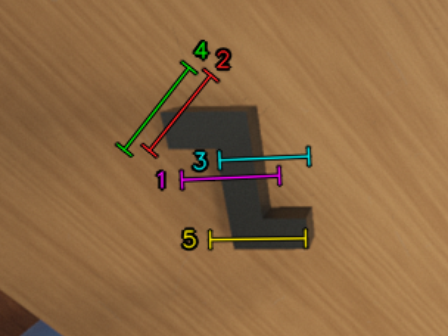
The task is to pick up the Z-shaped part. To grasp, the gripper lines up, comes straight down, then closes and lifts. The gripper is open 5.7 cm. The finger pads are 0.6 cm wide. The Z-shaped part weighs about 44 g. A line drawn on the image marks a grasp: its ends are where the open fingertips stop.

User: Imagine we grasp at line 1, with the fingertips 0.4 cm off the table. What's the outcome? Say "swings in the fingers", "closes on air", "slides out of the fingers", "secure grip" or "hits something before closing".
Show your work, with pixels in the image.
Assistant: Open fingertips: (181, 179) and (279, 175)
Way in: clear.
The fingers overlap it by 1.6 cm from their tips.
Width at the pads: 1.8 cm
Once gripped, the pads press on it head-on.
Weight: about 44 g
Center of mass: (245, 179), 0.1 cm horizontally from the middle of where it's gripped
The pads can hold that.
Answer: secure grip
